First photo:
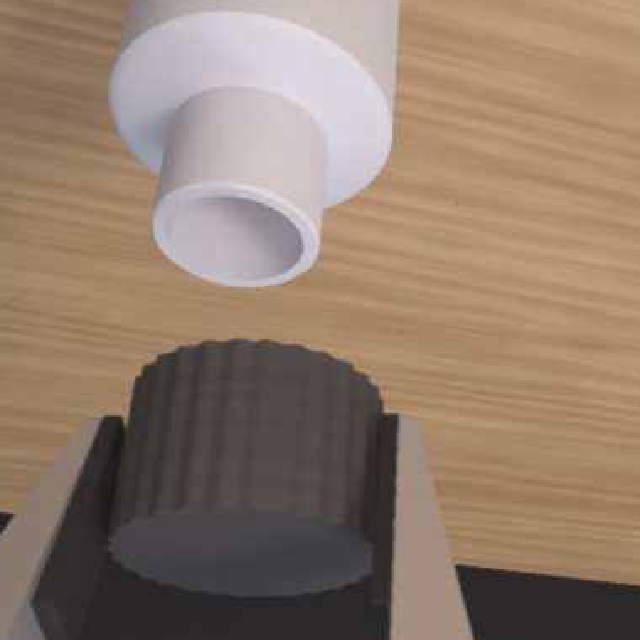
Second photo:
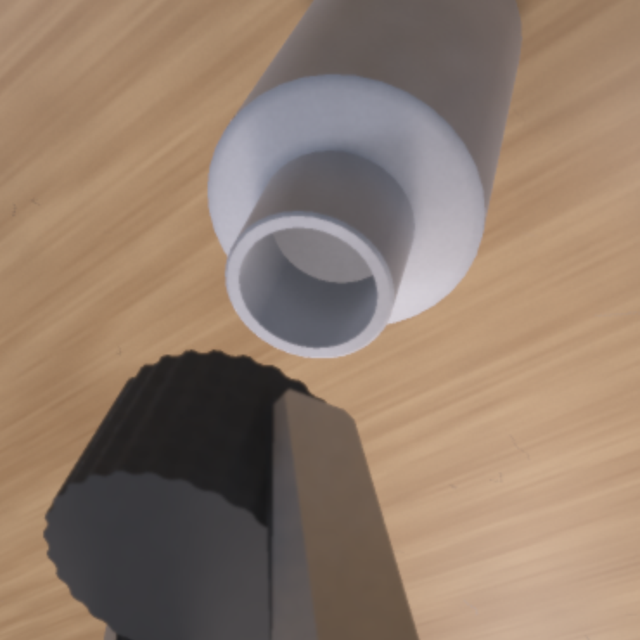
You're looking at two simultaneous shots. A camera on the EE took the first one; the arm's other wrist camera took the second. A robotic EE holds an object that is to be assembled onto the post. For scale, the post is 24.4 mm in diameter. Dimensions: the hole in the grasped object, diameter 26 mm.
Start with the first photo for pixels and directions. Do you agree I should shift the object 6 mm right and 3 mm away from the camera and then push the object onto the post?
Not yet. That move goes the wrong way. Move the object 6 mm left and 3 mm away from the camera. Then guide it straight on.
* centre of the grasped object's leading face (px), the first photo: (260, 402)
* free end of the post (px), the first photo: (235, 240)
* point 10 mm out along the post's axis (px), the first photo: (226, 296)
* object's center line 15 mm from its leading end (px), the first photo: (250, 510)
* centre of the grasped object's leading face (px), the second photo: (233, 452)
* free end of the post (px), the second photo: (307, 290)
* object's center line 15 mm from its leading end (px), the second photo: (193, 539)
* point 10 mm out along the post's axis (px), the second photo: (289, 331)
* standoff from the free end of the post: 28 mm
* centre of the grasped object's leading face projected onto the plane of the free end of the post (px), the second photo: (288, 326)
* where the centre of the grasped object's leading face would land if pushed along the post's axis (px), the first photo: (281, 234)

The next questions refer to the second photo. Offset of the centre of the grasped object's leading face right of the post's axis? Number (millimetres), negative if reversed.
0

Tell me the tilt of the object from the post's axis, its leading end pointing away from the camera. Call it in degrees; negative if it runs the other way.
-1
